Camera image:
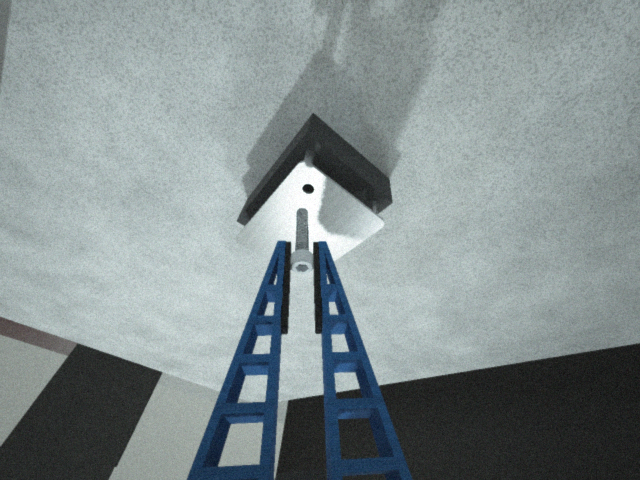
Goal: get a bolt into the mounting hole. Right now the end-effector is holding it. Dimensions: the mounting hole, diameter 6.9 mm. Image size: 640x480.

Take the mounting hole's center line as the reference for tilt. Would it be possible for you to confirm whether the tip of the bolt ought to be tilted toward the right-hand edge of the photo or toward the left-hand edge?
It ought to be tilted toward the right-hand edge.
